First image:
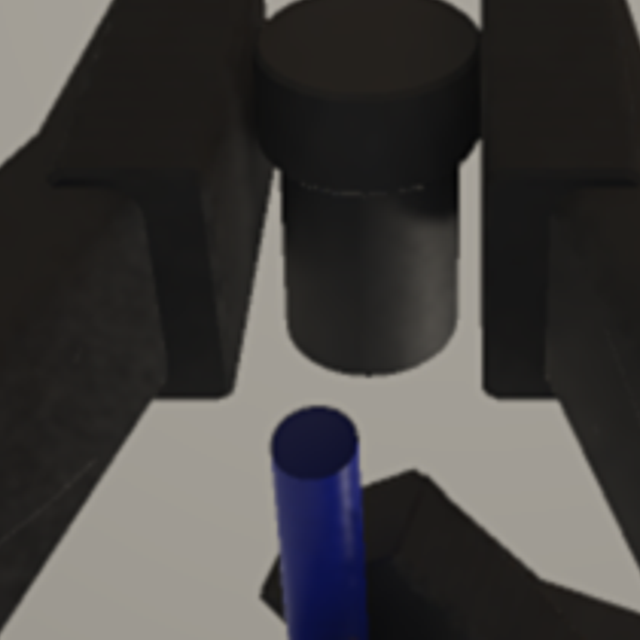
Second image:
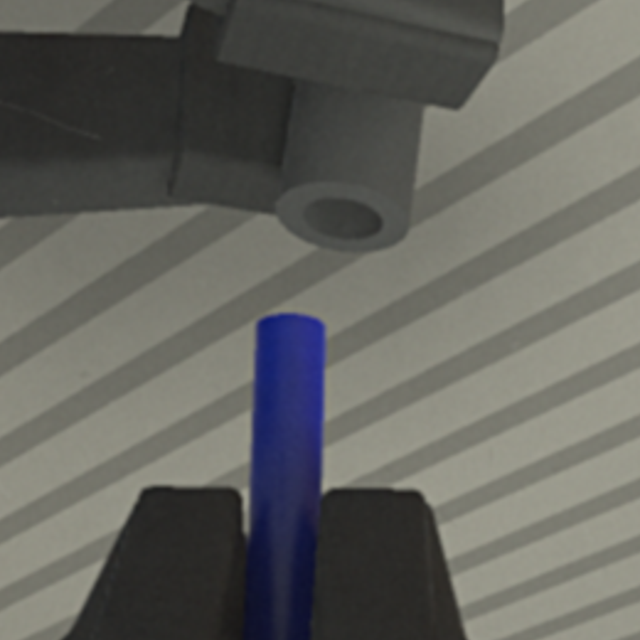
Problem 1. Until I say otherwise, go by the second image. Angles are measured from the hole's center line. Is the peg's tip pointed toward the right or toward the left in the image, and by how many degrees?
Toward the left, 6.6°
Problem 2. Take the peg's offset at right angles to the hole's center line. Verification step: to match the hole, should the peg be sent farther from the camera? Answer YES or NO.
NO
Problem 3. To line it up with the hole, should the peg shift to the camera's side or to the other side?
the camera's side
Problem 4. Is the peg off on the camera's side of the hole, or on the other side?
the other side
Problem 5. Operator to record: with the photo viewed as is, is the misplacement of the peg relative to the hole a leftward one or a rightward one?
Leftward
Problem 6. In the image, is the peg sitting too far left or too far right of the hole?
Left
